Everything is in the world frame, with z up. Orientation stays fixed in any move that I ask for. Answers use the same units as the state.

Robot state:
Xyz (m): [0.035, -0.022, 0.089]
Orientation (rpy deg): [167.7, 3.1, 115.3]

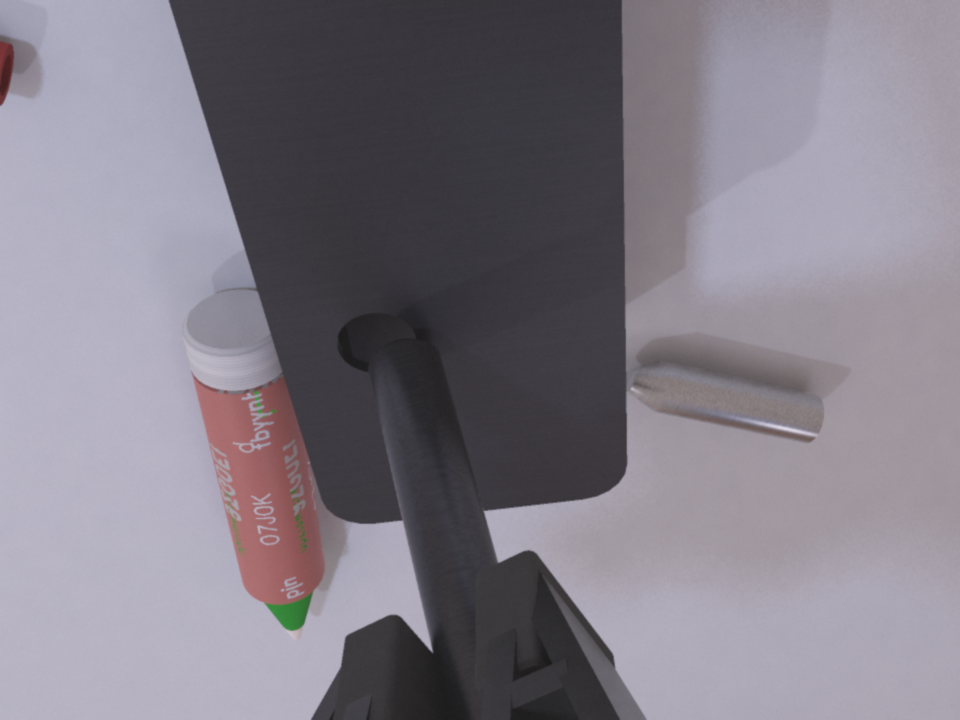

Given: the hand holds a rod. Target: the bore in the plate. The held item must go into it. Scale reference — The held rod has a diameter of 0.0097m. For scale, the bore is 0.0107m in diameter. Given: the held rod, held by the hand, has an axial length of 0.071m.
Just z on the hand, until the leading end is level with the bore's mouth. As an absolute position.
[0.035, -0.022, 0.087]
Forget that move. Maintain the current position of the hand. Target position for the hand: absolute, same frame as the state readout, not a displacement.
[0.035, -0.022, 0.089]
